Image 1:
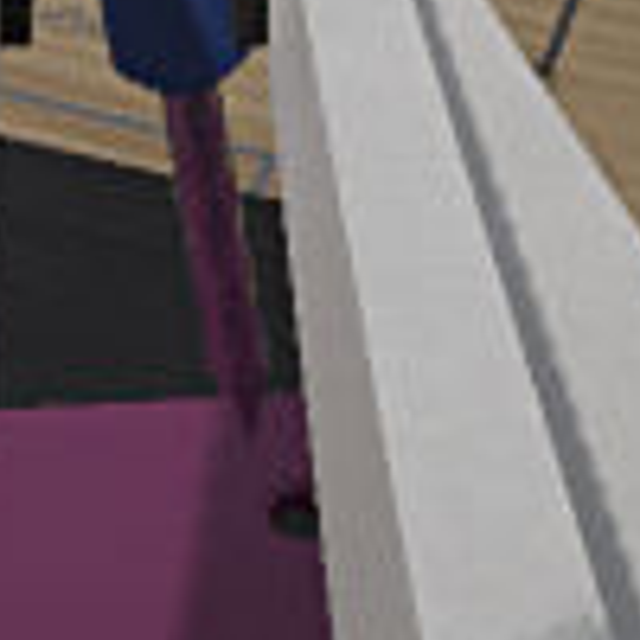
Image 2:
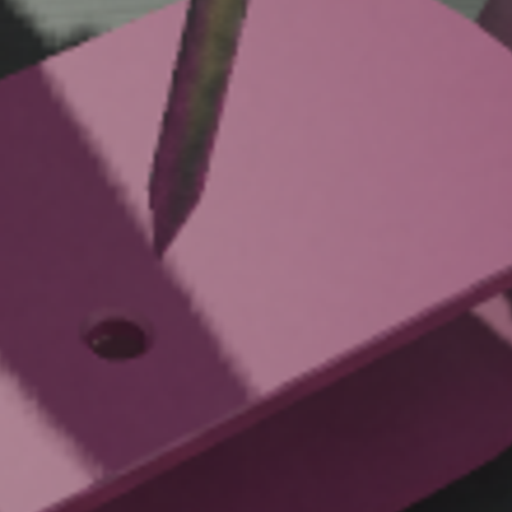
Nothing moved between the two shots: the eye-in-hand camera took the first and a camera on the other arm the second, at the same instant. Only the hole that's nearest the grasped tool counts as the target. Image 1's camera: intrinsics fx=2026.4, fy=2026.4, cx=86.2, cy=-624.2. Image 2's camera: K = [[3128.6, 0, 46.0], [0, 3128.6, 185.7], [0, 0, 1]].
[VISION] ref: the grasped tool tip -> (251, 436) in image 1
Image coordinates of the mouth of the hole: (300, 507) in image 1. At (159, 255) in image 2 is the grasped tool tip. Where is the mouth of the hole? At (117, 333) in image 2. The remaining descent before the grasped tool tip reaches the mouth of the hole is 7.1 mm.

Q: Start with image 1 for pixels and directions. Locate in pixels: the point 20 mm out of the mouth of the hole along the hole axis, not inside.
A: (303, 293)
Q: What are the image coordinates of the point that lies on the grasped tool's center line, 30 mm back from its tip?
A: (193, 110)
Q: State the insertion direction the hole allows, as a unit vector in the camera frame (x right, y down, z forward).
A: [0.01, 0.97, 0.22]
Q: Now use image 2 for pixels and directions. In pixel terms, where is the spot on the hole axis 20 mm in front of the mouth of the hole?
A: (130, 160)
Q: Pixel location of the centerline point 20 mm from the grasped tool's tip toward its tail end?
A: (204, 65)
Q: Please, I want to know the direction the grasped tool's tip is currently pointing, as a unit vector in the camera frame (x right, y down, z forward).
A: [-0.16, 0.79, 0.59]
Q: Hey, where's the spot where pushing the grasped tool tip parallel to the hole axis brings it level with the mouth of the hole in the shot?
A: (154, 314)
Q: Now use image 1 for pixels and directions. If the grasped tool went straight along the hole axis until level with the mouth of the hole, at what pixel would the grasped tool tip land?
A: (250, 510)
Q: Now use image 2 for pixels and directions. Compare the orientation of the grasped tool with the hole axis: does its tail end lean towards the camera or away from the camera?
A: Away
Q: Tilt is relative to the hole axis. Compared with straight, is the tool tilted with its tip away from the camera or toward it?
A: It's tilted with its tip toward the camera.
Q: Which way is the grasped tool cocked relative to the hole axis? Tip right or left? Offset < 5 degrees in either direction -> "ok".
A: Left
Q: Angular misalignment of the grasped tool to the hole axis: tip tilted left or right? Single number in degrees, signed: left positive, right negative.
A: +6.8
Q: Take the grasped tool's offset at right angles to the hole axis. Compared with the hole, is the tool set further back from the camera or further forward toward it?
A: Further back
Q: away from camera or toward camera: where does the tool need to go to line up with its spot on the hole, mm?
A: toward camera, 2.7 mm
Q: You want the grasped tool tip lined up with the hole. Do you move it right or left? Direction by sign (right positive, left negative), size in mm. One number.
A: -3.1
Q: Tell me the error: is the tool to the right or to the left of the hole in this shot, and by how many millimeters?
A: To the right, 3.1 millimeters
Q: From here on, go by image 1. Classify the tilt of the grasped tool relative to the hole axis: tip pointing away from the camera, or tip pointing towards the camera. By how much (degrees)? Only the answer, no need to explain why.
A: Away, 1.4 degrees
